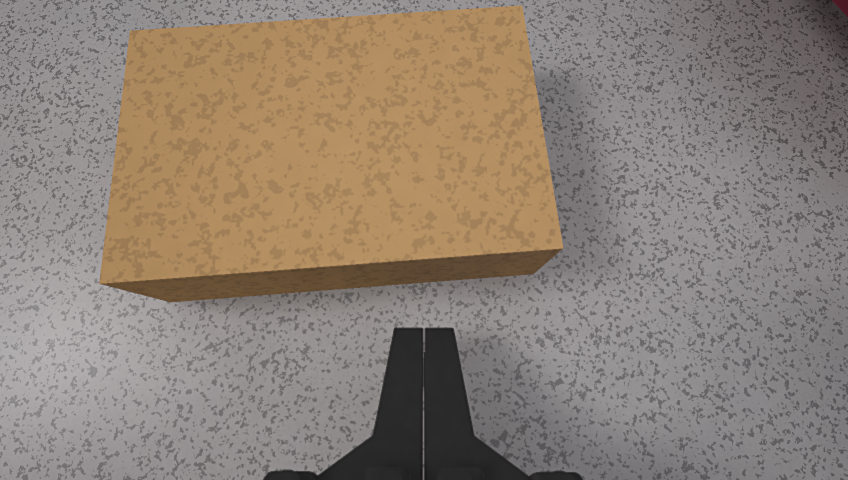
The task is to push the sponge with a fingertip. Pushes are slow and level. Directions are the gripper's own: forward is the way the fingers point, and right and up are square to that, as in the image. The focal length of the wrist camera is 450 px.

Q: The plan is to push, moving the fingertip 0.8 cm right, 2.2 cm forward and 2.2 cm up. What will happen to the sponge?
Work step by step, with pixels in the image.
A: The push goes from (423, 350) to (458, 220).
In the image, it goes mostly up.
The center of mass is at (341, 158). Projected to the push's height, it's at (343, 165).
The push's line passes right of the center of mass.
Pushing up, right of the center of mass, turns it counterclockwise.
Answer: It slides, and turns counterclockwise by about 15° (seen from above).
